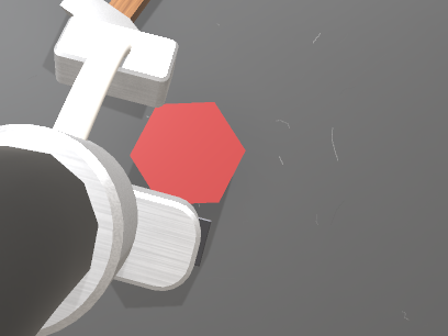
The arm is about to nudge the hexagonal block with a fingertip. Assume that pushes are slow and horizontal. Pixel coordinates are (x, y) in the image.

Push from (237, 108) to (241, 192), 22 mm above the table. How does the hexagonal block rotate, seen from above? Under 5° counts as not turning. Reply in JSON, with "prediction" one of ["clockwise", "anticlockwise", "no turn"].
{"prediction": "clockwise"}
